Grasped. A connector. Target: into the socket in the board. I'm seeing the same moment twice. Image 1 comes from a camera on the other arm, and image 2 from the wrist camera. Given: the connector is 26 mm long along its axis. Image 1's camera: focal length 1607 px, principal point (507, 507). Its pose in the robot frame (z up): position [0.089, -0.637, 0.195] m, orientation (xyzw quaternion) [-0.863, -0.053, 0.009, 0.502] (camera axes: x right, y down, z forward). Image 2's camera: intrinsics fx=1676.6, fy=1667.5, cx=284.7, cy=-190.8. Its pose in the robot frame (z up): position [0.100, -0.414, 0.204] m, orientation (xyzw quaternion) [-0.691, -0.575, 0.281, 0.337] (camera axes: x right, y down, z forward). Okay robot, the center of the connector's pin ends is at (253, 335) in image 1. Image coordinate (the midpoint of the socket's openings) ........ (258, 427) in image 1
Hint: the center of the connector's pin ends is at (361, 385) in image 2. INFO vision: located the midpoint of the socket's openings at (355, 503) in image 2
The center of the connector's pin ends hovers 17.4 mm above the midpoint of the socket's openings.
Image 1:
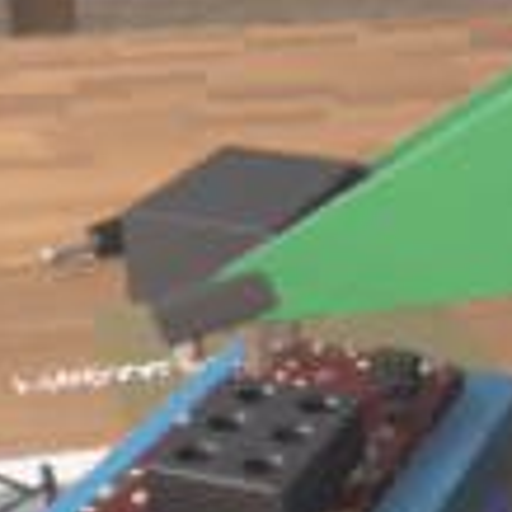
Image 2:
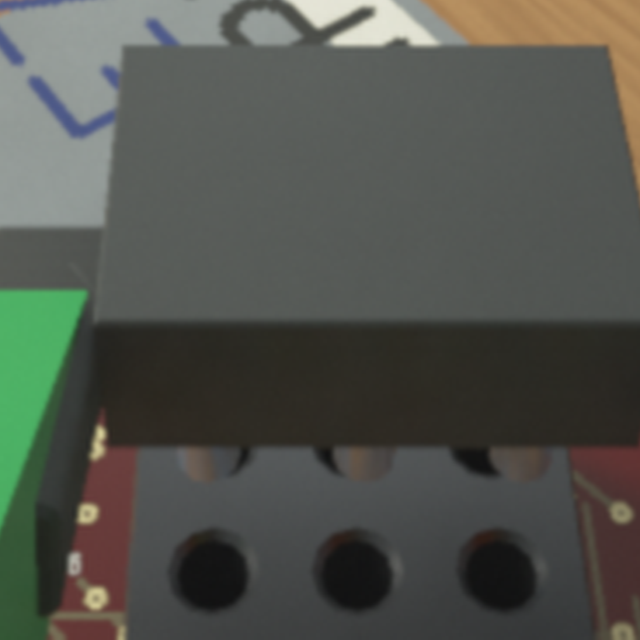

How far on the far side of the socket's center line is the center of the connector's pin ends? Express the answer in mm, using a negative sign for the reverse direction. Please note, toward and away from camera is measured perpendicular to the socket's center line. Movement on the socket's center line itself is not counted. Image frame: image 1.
0.2
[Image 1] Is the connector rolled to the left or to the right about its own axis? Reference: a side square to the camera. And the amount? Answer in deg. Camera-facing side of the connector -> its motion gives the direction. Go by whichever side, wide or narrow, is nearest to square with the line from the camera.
Left, 25 deg
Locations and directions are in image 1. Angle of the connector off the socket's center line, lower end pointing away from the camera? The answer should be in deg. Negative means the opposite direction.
0
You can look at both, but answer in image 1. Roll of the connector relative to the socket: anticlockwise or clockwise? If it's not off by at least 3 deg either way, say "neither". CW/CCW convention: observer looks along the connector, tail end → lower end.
neither
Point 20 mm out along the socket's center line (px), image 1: (254, 321)
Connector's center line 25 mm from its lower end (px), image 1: (247, 191)
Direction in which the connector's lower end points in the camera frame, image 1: [-0.04, 0.87, 0.49]
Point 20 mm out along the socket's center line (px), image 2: (361, 368)
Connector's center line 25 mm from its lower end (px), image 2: (371, 182)
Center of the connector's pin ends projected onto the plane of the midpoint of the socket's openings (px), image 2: (356, 500)
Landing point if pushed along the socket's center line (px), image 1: (257, 427)
